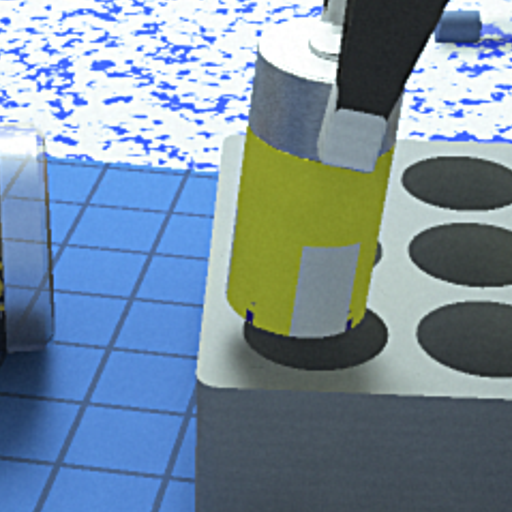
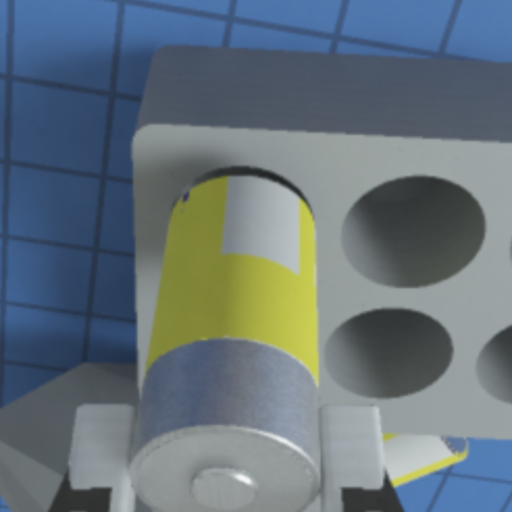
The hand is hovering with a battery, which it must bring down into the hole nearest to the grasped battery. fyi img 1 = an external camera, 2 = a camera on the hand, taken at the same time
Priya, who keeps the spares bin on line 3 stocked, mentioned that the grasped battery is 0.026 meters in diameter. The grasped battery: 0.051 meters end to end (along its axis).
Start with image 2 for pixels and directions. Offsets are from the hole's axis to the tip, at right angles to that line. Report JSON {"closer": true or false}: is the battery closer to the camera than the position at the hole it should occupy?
{"closer": true}

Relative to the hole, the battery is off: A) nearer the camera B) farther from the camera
A

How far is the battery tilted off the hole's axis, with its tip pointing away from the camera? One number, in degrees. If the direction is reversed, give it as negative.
-5.4

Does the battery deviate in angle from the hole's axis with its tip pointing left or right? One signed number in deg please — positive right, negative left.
1.3
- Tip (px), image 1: (295, 300)
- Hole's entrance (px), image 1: (315, 331)
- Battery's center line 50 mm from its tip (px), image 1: (333, 50)
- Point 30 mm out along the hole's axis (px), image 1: (322, 187)
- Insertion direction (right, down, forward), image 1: [-0.02, 0.87, 0.49]
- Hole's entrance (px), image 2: (241, 225)
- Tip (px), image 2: (242, 230)
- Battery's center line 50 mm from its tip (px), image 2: (224, 484)
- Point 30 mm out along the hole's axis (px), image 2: (237, 340)
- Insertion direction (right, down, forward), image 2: [0.02, -0.57, 0.82]
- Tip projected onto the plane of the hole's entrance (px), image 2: (242, 208)
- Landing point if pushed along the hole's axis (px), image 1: (293, 330)

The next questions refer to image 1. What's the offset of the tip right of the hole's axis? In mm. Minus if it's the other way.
-4

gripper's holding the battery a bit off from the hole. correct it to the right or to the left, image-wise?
to the right
